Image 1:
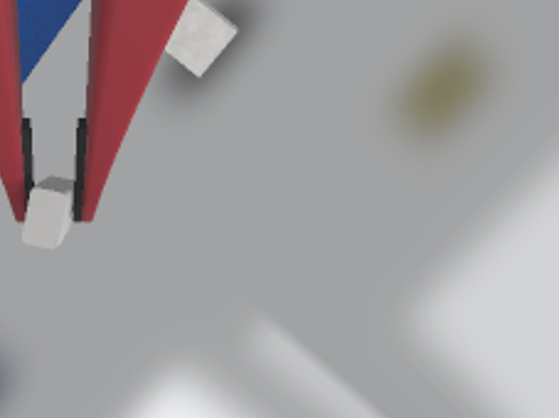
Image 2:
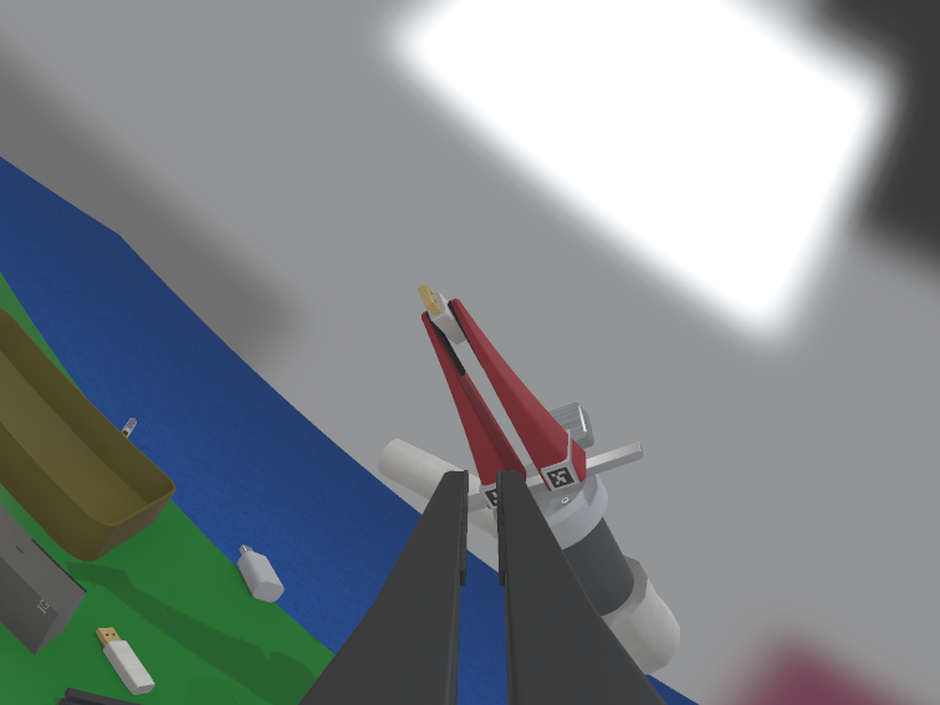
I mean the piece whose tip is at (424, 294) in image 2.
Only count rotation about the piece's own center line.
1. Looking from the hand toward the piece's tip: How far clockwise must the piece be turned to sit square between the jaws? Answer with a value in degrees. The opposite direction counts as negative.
-11
